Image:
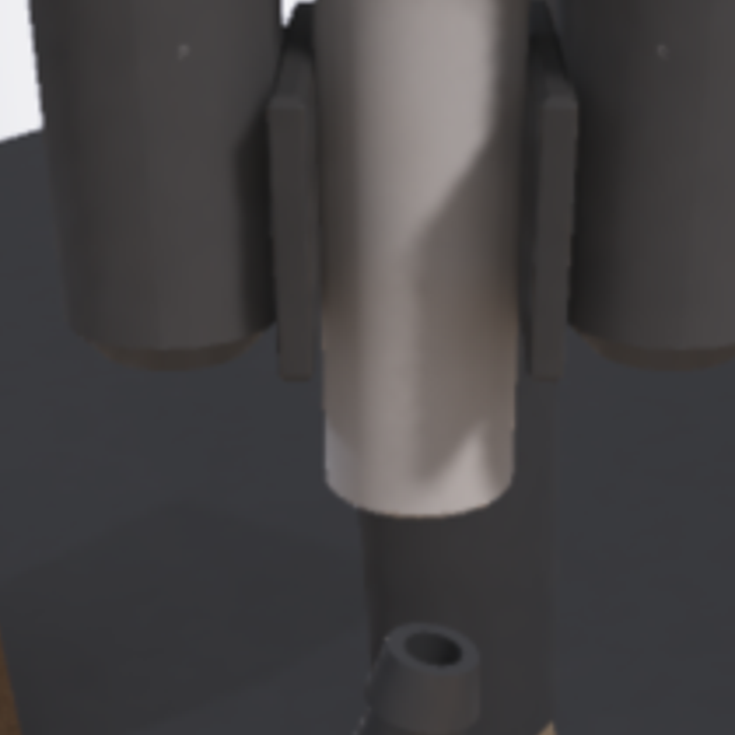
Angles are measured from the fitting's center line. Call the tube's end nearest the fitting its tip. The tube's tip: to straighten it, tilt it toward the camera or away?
Away, by 1.6°.
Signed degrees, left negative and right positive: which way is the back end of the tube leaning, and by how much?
-10.9°
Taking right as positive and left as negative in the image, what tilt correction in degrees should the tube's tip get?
-10.9°
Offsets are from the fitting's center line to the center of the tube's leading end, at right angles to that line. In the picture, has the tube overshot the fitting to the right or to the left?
It has overshot to the left.
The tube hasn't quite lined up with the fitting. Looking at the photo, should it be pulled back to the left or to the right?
It should be pulled back to the right.
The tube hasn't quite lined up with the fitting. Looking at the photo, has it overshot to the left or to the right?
It has overshot to the left.
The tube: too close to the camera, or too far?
Too close
